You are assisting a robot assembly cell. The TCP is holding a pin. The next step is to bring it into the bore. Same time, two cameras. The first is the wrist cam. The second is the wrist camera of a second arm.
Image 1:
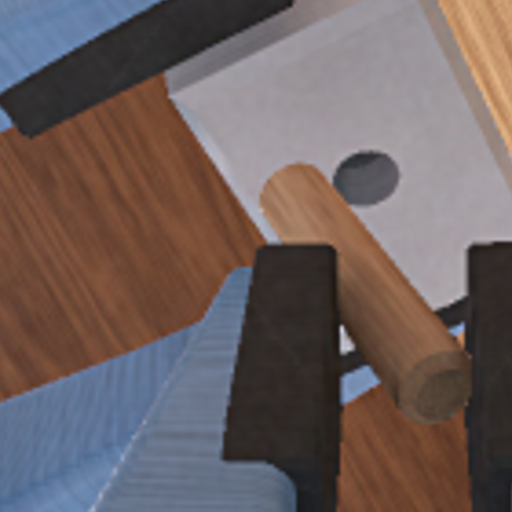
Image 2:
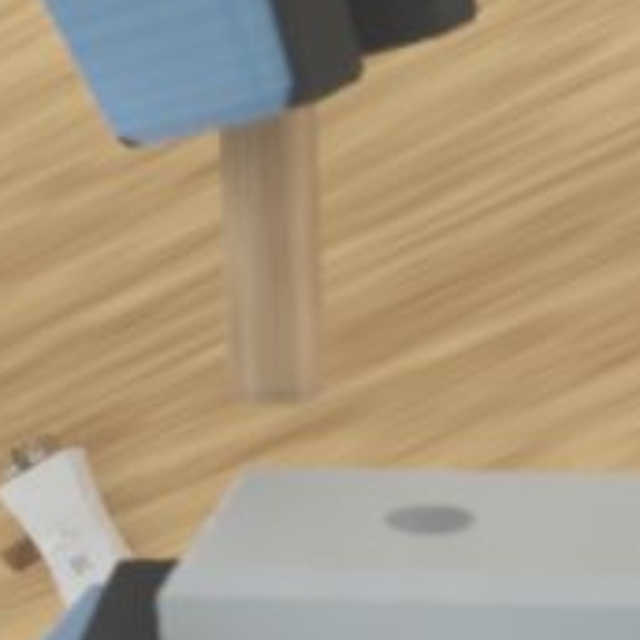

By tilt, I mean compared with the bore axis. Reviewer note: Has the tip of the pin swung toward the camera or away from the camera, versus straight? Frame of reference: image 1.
The tip has swung 5° away from the camera.
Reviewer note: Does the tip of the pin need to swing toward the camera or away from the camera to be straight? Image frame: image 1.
The tip needs to swing 5° toward the camera.
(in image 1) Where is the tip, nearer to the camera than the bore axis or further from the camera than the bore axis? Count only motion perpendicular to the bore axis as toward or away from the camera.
nearer
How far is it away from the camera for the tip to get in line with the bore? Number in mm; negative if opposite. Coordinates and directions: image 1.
8.3
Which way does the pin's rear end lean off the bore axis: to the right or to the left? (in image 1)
right
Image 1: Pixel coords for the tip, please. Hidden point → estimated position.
(290, 191)
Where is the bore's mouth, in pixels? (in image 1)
(366, 179)
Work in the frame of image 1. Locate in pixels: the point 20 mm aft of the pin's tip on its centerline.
(379, 309)
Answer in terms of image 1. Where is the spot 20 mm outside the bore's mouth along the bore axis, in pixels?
(410, 315)
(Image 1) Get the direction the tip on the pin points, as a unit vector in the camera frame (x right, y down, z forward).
[-0.41, -0.53, 0.74]
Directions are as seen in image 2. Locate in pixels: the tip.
(277, 404)
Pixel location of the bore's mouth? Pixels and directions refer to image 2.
(430, 519)
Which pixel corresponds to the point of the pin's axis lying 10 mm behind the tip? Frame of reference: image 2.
(272, 249)
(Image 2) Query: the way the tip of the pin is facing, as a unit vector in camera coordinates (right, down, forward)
[0.02, 0.99, 0.15]
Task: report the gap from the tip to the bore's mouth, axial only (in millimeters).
9.5 mm
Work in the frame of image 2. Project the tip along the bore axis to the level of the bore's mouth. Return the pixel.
(284, 540)
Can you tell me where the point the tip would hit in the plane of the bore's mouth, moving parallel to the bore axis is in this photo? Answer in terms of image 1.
(274, 129)
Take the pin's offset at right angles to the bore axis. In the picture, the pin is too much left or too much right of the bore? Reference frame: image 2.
Too much left
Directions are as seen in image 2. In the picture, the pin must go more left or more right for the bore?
More right
